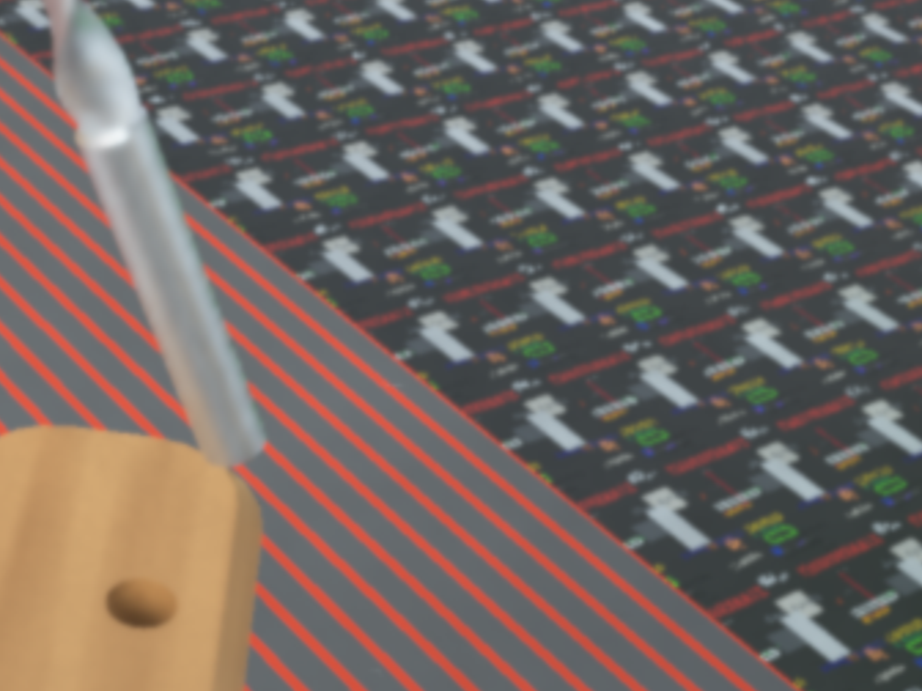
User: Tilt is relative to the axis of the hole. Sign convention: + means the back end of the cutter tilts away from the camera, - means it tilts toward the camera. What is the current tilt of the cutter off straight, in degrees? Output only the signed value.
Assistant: -4
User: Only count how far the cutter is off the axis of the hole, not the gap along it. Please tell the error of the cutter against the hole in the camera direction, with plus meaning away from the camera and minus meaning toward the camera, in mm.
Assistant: +1.3 mm
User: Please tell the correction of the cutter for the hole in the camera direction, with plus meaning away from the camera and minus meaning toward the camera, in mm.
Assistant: -1.3 mm
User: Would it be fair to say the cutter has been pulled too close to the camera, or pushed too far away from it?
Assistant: pushed
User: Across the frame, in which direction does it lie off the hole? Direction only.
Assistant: right
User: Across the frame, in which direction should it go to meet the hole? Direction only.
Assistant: left
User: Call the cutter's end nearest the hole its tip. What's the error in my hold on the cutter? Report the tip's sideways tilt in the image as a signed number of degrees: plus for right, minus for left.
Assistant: 22°
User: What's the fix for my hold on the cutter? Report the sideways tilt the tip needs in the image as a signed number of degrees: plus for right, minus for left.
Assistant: -22°
